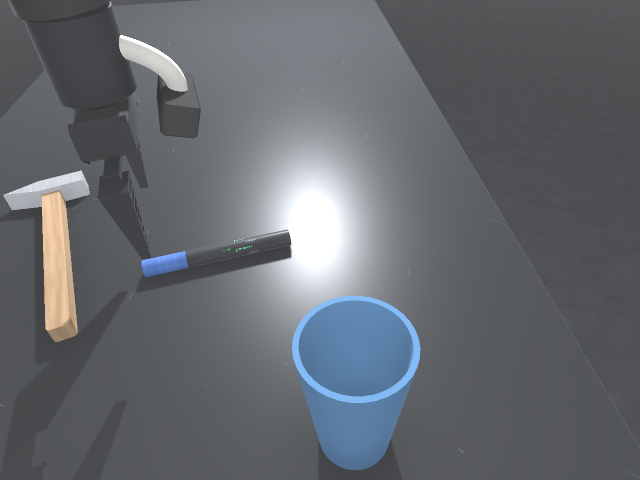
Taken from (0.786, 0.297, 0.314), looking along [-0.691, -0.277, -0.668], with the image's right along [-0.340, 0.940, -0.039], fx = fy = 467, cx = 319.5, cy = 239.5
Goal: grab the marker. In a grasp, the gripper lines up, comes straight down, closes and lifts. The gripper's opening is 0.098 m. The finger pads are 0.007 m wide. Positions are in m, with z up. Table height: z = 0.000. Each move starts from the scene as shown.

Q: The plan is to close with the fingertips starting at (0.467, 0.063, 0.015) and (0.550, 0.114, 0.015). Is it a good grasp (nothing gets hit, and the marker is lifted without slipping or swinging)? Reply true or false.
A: false

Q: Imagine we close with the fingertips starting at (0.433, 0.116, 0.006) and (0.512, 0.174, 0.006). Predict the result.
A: The fingers miss it, and close on air.

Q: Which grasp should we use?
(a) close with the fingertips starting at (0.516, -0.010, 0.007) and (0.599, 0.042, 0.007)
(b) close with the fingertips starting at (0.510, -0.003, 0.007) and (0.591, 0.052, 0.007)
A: (b)
